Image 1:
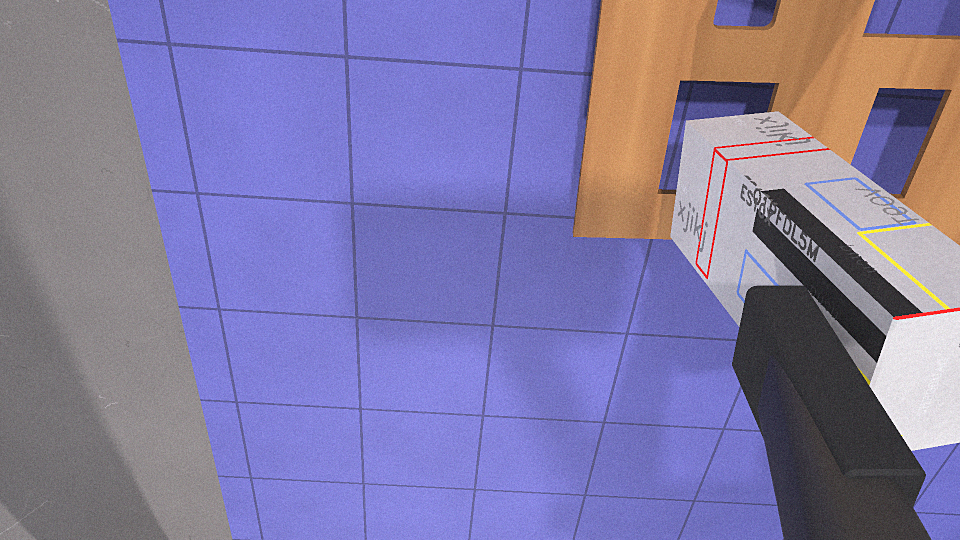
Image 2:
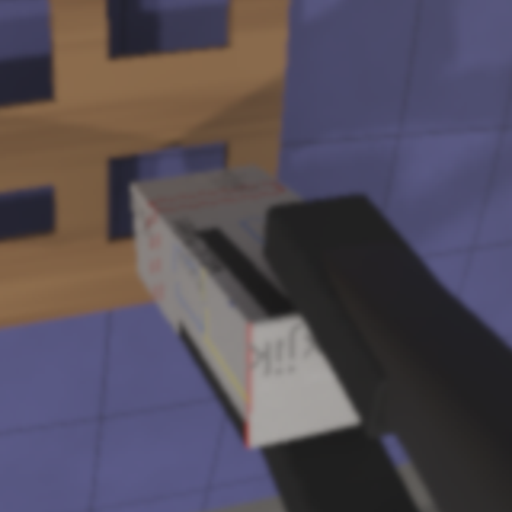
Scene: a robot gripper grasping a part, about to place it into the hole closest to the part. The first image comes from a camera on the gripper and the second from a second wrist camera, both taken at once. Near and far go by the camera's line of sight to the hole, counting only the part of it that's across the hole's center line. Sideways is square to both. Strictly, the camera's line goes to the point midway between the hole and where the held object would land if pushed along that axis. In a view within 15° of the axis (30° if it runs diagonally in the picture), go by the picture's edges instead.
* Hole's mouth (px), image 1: (715, 141)
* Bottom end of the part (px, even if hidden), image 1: (721, 175)
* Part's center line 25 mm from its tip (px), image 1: (778, 232)
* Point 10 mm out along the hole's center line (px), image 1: (725, 163)
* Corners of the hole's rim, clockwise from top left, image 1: (680, 80), (779, 83), (747, 196), (657, 193)
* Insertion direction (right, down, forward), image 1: [0.01, -0.62, 0.79]
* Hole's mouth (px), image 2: (168, 192)
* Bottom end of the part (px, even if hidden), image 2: (196, 218)
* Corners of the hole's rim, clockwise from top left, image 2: (107, 157), (229, 141), (223, 224), (107, 243)
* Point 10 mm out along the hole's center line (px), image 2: (184, 213)
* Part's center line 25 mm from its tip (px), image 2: (236, 260)
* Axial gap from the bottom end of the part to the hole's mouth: 12 mm
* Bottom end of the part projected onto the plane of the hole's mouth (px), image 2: (177, 194)
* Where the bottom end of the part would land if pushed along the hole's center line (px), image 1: (709, 149)
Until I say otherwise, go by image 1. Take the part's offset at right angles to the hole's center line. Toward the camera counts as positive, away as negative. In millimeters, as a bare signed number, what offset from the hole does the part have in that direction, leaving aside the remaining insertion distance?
-1
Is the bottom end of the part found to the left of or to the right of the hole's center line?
Left
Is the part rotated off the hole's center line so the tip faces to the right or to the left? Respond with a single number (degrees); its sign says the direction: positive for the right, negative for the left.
-12.0
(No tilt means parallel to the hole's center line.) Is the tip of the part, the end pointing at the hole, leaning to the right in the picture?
No
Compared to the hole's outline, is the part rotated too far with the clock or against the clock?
against
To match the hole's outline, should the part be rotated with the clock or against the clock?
with
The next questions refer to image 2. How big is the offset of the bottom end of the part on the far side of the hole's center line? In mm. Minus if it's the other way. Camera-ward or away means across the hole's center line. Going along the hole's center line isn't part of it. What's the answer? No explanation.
2
